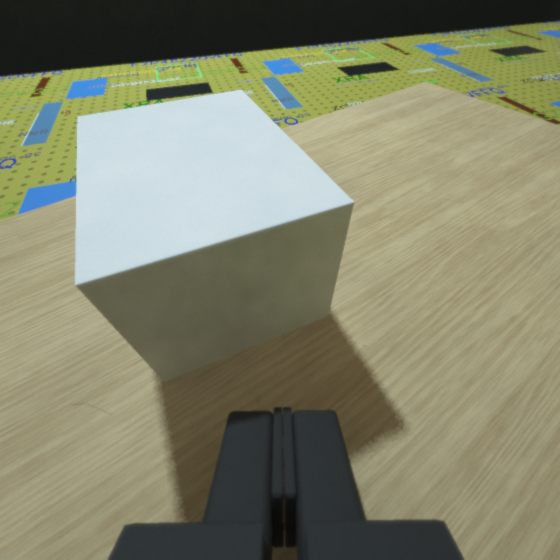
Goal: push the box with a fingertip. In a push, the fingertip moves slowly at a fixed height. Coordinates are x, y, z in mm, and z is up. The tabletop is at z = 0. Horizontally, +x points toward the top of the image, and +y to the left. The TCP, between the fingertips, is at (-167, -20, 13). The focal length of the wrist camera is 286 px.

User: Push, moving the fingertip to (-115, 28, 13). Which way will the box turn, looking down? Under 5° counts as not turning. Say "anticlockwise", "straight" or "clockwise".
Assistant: clockwise
